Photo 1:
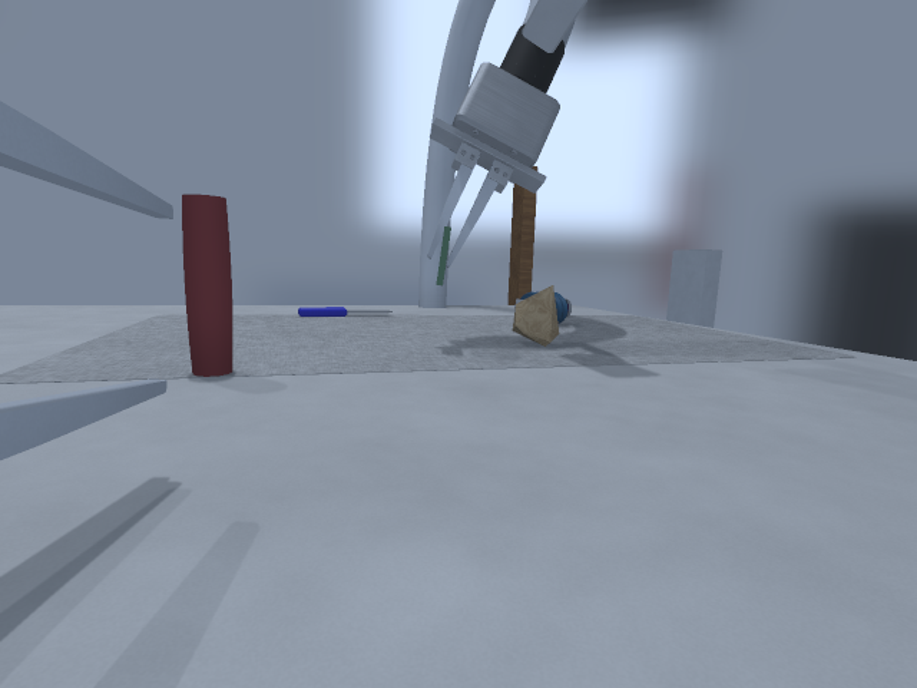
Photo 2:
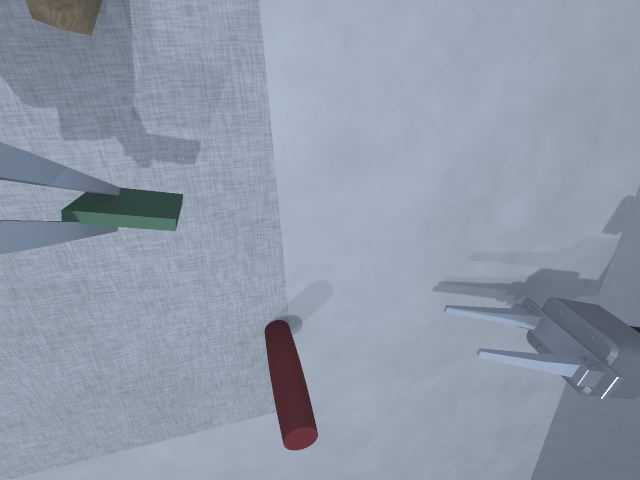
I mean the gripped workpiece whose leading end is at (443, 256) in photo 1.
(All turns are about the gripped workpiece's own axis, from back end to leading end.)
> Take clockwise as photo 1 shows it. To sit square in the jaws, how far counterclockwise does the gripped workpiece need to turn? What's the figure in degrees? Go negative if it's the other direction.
-17
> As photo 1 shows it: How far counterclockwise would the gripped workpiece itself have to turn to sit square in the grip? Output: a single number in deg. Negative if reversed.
-17
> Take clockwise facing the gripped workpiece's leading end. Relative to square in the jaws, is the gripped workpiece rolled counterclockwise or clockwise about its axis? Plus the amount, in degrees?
Counterclockwise, 17°
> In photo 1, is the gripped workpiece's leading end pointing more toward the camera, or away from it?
Toward
